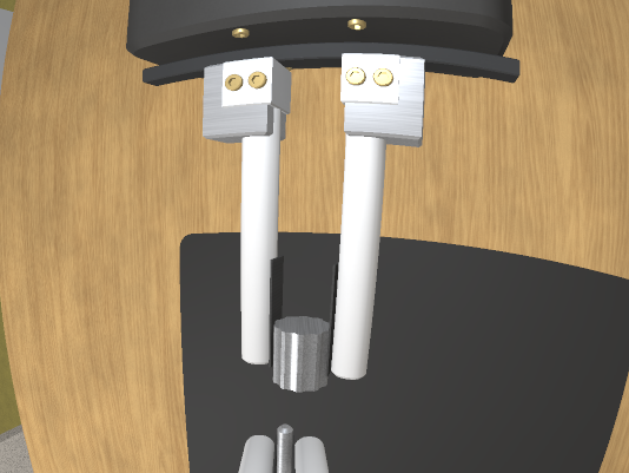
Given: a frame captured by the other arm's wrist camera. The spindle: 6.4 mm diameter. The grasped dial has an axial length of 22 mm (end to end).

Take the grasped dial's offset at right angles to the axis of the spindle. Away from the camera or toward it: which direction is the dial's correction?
Away from the camera.
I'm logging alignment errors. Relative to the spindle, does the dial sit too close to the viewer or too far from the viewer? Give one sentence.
It sits too close to the viewer.
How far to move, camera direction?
1.4 mm away from the camera.
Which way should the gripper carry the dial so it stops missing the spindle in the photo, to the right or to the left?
It should carry it to the left.
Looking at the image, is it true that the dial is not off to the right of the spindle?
No
